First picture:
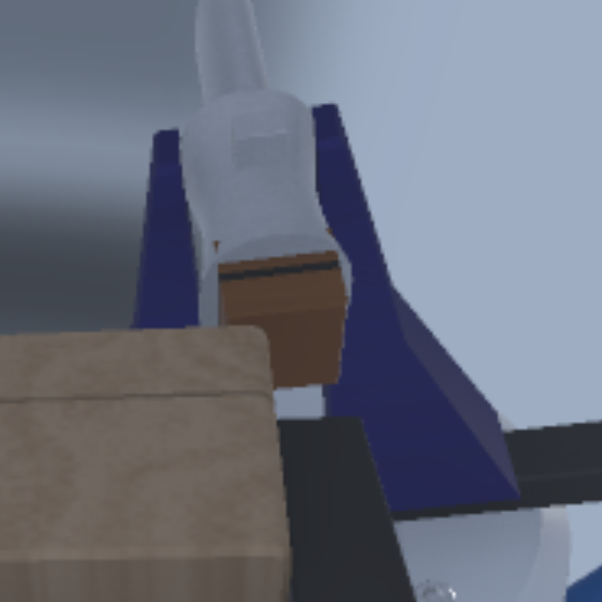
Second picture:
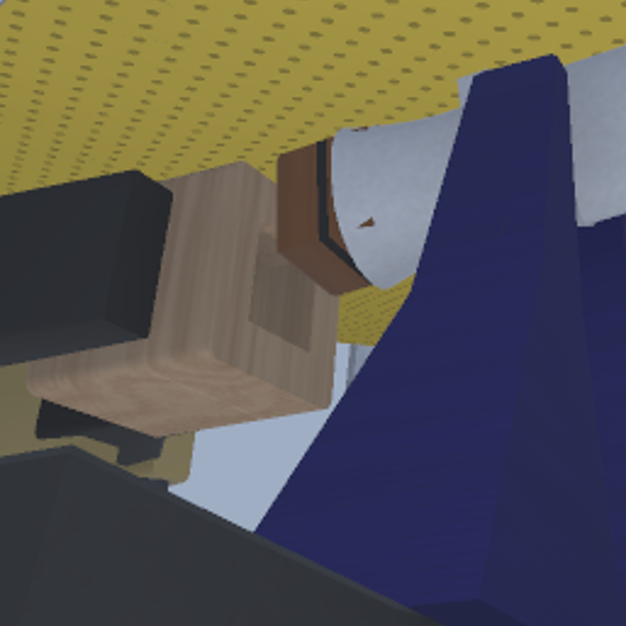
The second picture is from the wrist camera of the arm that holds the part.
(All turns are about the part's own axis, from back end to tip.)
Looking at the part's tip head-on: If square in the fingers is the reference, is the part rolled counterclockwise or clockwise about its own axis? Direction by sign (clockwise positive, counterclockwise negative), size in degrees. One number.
5.1
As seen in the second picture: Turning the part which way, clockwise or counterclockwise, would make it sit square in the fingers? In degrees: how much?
Clockwise, 5.1°
